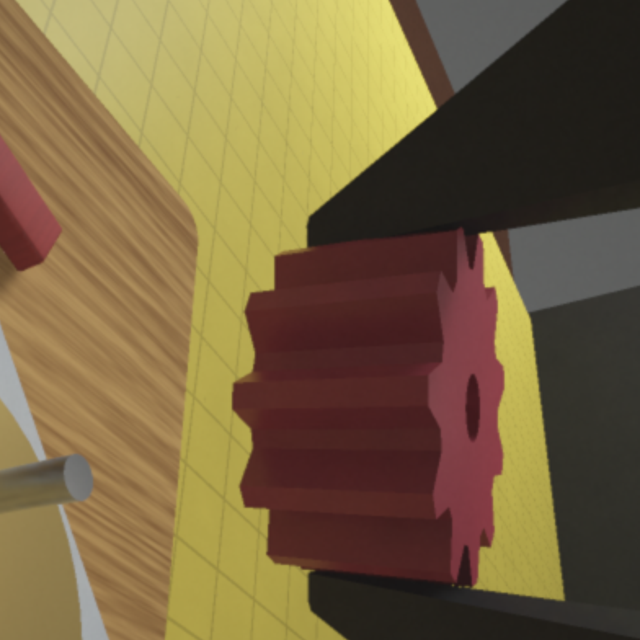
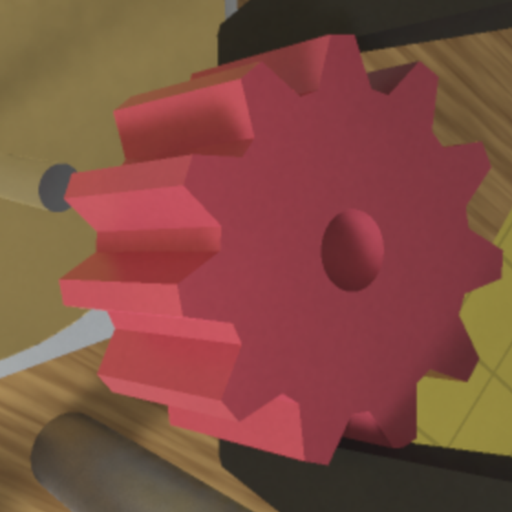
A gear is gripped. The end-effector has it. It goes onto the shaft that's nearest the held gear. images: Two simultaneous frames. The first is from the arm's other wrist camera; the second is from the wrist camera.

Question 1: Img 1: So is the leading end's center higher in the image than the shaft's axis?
yes
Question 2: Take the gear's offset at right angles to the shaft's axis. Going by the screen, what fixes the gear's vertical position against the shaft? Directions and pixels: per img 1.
Bring it lower
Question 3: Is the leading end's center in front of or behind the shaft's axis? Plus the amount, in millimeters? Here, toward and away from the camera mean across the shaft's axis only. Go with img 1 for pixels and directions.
1.5 mm behind
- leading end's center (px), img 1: (300, 411)
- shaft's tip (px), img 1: (78, 477)
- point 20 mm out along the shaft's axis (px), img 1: (186, 456)
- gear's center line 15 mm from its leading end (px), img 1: (420, 409)
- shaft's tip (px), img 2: (60, 187)
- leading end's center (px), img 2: (211, 251)
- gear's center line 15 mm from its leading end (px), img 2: (307, 251)
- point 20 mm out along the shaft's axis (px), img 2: (136, 205)
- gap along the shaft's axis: 37.5 mm
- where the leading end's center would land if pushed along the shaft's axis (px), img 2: (50, 208)
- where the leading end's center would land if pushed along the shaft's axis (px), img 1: (80, 457)
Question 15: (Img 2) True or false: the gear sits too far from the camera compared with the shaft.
False
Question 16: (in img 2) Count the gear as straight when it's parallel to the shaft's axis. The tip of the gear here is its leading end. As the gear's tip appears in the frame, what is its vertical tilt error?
Tip tilted down
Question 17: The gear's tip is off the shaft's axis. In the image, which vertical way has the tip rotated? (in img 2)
Down
